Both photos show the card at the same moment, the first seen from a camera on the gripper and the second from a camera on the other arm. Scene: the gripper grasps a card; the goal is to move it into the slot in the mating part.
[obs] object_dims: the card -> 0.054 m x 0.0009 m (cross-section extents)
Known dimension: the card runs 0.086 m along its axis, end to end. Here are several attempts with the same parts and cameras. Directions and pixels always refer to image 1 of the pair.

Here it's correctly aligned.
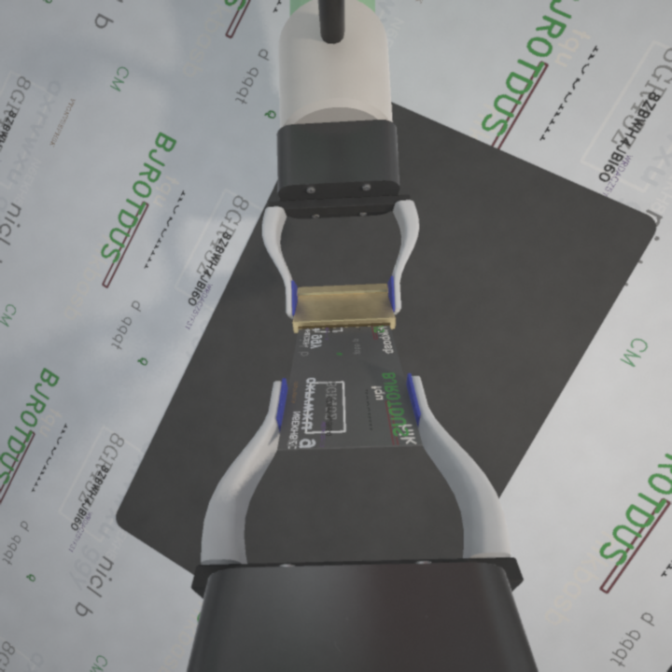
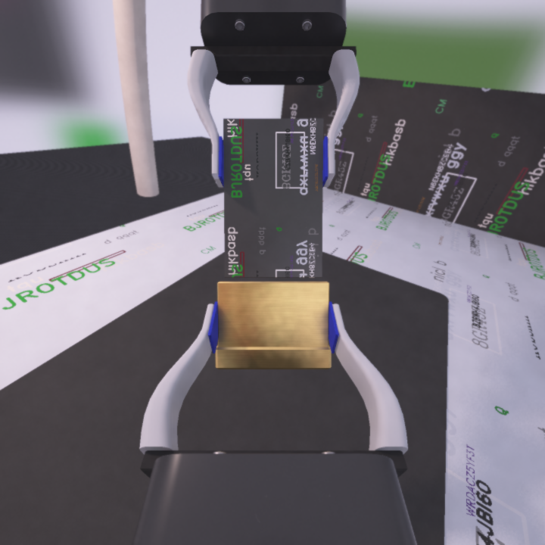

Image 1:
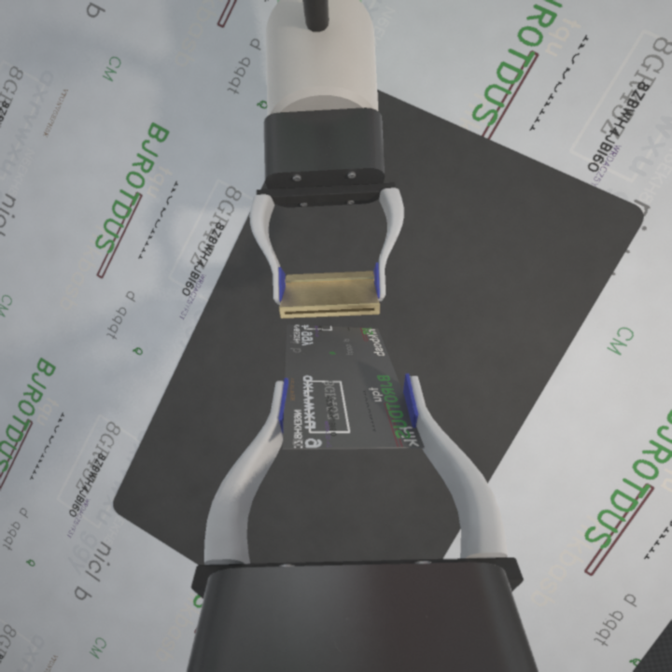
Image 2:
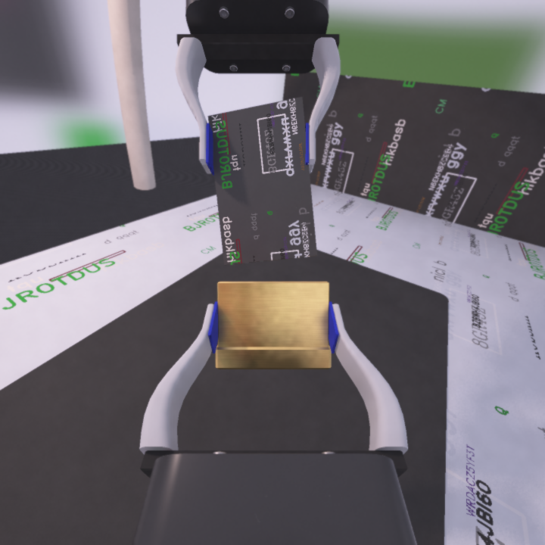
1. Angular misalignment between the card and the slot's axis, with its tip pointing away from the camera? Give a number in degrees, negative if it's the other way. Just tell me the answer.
0.0
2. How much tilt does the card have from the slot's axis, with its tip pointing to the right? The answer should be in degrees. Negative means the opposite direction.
-5.8
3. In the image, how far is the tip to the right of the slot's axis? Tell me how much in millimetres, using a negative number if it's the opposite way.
+2.4
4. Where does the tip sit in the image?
[333, 326]
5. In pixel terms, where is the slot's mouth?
[329, 311]
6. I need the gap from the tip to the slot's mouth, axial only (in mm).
11.8 mm

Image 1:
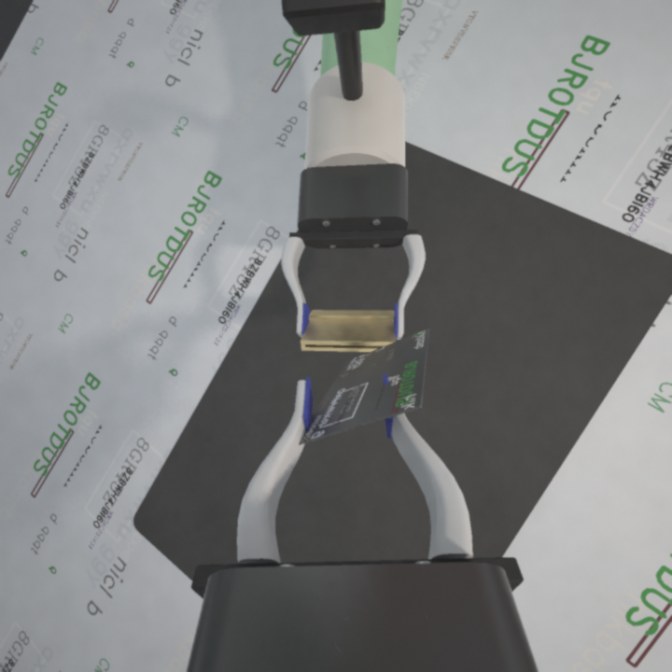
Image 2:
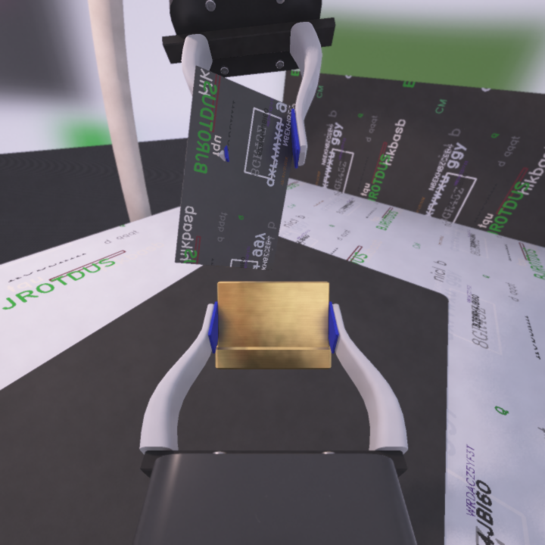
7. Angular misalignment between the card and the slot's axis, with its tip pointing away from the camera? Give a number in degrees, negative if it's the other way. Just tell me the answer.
+7.6
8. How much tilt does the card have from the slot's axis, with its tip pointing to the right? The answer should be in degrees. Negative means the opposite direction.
+10.4
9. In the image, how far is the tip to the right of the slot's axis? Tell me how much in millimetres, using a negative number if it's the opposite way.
+23.9
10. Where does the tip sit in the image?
[386, 345]
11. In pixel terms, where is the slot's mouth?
[347, 346]
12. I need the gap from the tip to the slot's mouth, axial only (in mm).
8.6 mm

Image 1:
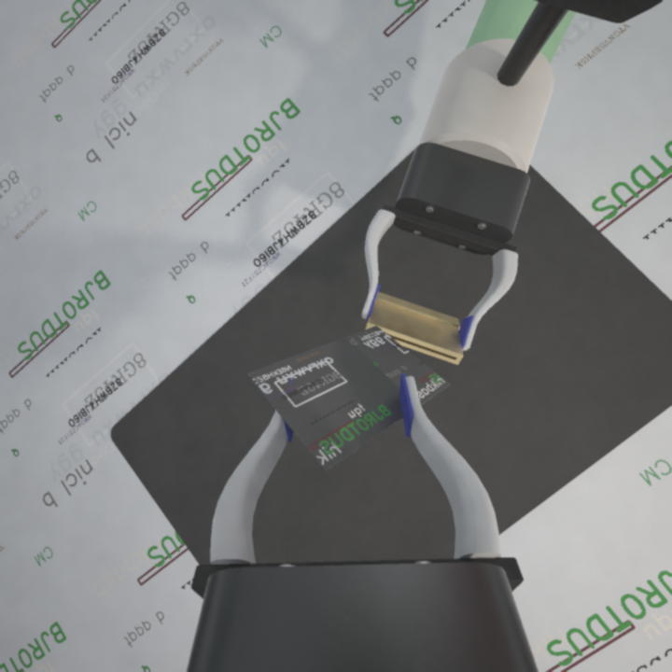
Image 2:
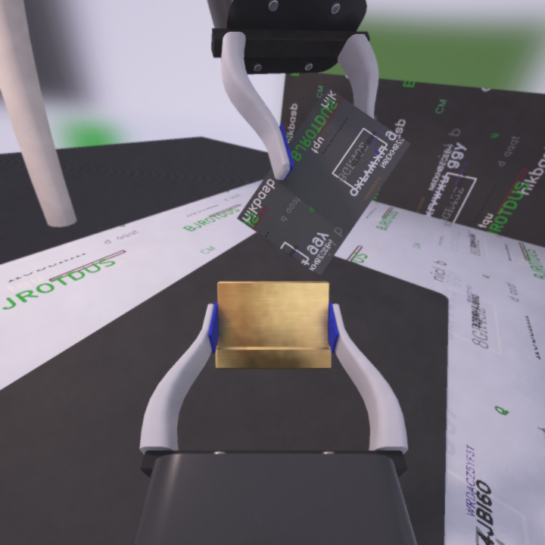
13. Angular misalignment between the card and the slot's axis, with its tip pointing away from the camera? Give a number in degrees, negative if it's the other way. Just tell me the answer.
+9.1
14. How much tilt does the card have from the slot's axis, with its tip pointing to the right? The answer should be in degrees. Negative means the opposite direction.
+33.7
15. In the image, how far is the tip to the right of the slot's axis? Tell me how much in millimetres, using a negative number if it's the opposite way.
-1.0
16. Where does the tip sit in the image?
[410, 353]
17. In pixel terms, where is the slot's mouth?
[412, 344]
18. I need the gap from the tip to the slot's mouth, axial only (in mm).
19.1 mm
